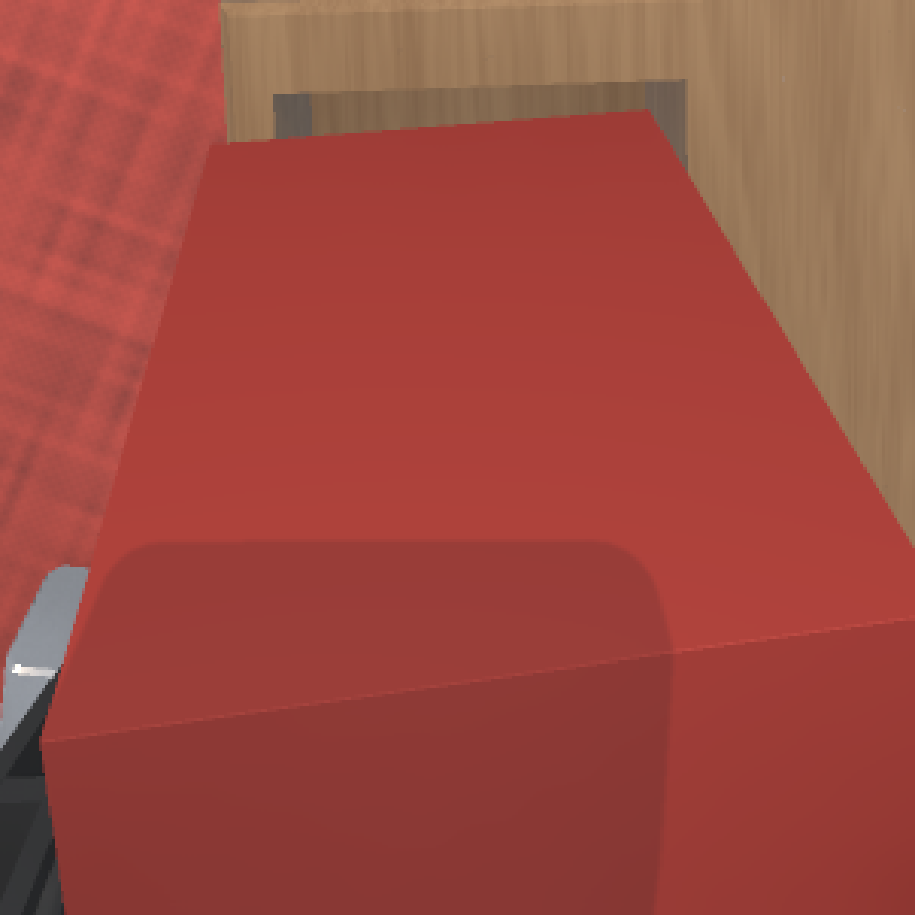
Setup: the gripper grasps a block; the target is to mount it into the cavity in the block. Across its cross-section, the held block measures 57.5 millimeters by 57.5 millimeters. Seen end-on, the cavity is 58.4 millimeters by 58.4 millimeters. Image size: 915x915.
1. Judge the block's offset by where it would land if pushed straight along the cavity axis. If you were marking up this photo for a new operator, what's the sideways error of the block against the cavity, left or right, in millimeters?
Left, 6.3 mm
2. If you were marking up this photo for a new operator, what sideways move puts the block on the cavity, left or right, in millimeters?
Right, 6.3 mm
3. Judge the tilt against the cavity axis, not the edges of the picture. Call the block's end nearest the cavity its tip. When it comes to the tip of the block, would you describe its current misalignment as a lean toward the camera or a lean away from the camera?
Toward
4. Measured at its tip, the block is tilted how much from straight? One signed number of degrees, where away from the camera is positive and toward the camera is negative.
-5°
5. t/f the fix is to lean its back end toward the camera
true
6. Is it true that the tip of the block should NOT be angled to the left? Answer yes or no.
yes
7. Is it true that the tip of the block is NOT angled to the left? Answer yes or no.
no
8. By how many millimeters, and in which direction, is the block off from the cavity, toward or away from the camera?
0.9 mm away from the camera
